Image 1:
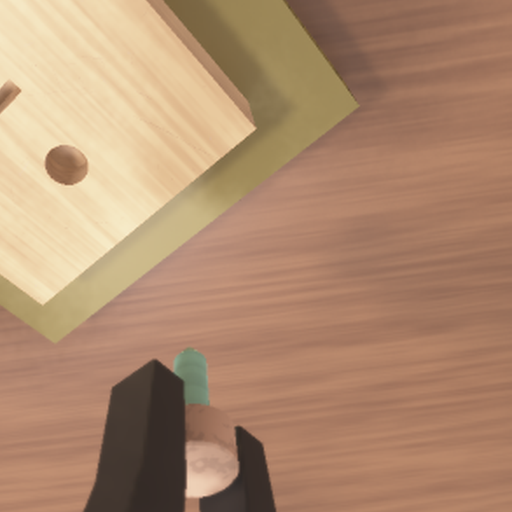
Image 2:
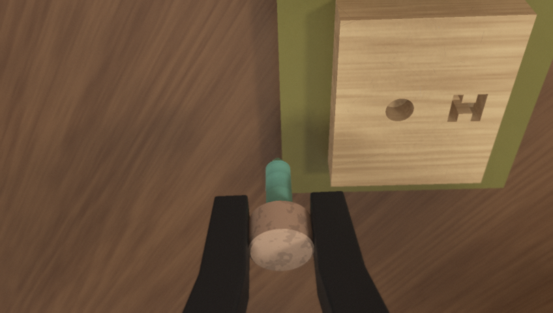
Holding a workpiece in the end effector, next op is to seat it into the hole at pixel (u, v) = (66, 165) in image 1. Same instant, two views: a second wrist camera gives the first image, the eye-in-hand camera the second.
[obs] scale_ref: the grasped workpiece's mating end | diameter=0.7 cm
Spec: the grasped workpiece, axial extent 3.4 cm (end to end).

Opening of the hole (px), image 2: (399, 110)
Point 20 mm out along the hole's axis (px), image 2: (412, 150)
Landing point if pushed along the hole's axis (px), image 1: (184, 282)
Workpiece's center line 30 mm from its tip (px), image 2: (280, 240)
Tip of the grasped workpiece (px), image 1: (189, 349)
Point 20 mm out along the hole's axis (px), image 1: (57, 214)
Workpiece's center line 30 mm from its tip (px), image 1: (194, 457)
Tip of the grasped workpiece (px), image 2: (277, 159)

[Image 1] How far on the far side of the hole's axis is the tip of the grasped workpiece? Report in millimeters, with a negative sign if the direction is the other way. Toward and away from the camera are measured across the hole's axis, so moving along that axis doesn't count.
29.4
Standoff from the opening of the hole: 24.9 mm
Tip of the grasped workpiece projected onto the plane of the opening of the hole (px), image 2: (277, 108)
